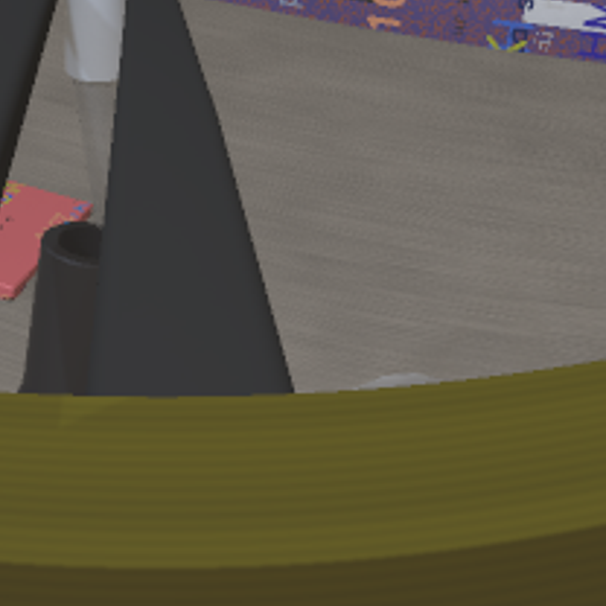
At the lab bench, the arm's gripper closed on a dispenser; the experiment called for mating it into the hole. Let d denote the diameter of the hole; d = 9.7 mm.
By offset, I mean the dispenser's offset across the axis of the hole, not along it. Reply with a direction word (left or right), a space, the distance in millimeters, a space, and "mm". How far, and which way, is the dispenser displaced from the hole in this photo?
right 1.2 mm

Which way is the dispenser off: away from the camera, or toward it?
away

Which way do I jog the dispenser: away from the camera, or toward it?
toward

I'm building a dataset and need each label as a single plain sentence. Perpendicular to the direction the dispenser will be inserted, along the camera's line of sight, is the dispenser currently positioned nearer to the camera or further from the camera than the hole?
It is positioned further from the camera.

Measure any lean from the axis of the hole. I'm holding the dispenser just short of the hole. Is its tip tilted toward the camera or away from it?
Away from the camera.

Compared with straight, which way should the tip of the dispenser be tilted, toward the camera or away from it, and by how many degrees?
Toward the camera, 4°

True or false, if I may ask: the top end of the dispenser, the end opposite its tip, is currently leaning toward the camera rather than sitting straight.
True

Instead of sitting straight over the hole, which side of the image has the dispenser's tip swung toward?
Right

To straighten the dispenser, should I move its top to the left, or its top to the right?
Top to the right

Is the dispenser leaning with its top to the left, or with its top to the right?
Top to the left
